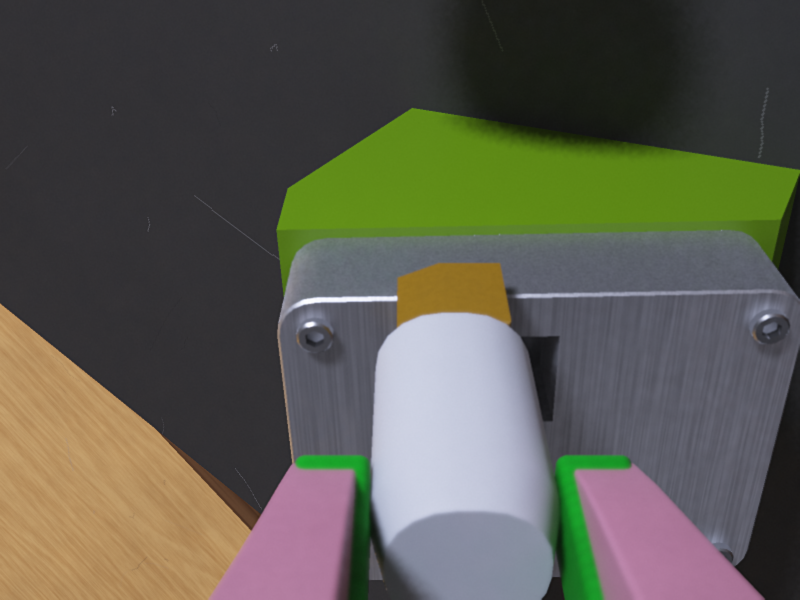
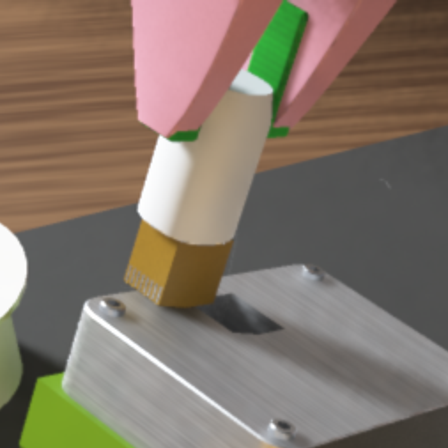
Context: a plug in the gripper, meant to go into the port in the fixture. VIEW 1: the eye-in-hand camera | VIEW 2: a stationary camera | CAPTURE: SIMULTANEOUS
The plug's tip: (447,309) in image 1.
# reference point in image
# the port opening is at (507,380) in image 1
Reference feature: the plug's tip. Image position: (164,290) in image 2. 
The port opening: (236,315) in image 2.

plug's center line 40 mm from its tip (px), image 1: (464,523)
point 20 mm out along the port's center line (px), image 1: (523,475)
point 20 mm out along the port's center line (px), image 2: (266,227)
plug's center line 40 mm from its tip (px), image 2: (222,107)
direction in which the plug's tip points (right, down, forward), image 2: [-0.31, 0.84, 0.45]
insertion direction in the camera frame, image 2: [-0.31, 0.84, 0.45]
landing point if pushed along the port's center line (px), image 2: (164,290)
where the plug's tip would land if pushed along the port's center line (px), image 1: (447,309)
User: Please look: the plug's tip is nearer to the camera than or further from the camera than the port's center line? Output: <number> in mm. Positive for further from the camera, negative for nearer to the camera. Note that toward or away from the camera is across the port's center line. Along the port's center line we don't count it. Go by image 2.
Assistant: +0.3
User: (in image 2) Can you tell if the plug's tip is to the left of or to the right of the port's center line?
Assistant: left
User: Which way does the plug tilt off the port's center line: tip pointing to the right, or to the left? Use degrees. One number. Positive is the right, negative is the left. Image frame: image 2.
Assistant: 0
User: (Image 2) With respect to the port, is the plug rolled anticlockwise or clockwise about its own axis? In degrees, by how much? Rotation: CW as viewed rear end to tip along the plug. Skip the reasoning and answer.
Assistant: clockwise, 1°
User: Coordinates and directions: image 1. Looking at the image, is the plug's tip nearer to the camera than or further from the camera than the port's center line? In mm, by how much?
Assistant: nearer, 13.6 mm
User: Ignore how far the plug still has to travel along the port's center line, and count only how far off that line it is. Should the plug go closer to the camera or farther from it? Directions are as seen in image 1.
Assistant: Farther
